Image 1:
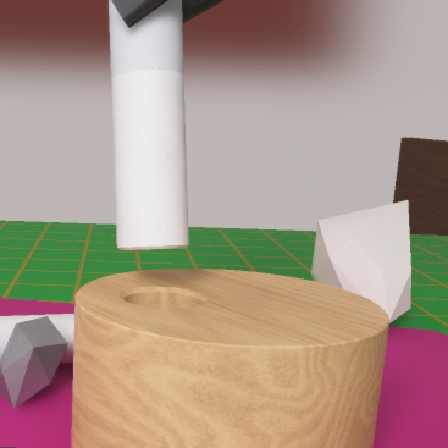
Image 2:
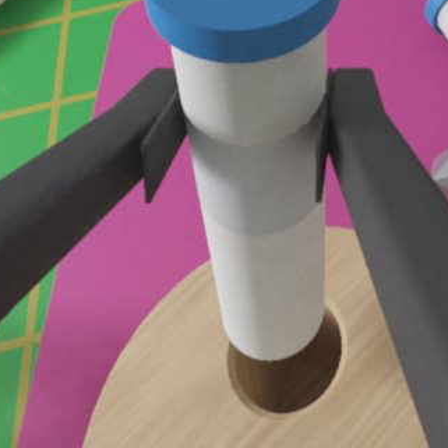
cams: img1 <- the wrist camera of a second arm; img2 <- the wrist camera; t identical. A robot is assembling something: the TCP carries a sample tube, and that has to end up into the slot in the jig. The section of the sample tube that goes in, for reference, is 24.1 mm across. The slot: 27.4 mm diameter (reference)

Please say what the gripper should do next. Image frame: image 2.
Tilt the sample tube's top 10° to the left and 6° toward the bottom of the picture, pivoting on its leading end. Move the sample tube 5 mm toward the bottom of the picture. Then slide it straight in.
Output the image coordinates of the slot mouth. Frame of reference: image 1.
(163, 296)
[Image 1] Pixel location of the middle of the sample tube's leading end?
(152, 249)
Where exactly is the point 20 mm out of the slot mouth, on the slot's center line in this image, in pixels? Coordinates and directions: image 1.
(166, 239)
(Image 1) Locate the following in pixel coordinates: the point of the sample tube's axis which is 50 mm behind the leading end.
(148, 99)
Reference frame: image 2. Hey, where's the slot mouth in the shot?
(287, 348)
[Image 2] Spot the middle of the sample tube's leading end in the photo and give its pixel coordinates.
(274, 307)
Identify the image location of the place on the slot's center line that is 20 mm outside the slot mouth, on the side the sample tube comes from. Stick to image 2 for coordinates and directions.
(269, 323)
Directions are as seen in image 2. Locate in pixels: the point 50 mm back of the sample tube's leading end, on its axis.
(264, 195)
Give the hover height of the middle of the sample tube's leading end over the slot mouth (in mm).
16 mm
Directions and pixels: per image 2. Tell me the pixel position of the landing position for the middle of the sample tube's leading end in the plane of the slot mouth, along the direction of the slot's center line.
(288, 328)
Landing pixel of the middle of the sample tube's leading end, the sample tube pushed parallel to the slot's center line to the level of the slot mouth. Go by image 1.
(150, 295)
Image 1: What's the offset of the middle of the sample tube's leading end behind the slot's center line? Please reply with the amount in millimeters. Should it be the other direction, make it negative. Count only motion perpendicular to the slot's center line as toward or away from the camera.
0
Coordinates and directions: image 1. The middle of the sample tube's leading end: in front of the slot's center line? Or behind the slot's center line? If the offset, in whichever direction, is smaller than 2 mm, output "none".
none
